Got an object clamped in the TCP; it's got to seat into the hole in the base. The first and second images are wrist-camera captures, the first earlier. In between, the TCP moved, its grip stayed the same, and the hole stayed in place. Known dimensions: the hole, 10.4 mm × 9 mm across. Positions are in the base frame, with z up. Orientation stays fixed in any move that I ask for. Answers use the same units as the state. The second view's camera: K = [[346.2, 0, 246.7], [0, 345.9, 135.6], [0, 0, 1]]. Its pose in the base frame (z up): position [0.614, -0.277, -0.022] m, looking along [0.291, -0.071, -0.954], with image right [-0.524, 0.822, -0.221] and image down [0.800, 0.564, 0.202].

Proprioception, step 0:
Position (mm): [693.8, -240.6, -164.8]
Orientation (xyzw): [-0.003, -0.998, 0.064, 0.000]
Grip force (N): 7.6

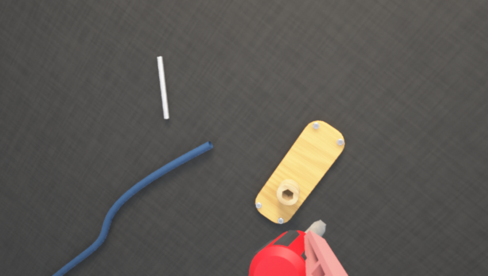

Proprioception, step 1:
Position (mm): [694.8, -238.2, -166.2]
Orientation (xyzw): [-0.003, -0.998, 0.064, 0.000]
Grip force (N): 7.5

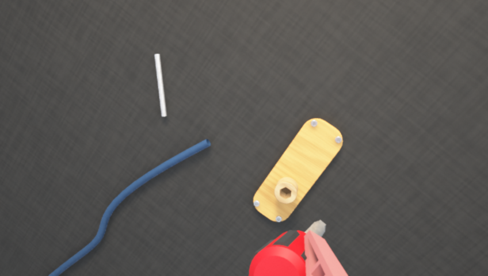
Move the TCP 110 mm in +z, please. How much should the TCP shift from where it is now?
[0.0, 0.0, 110.0]
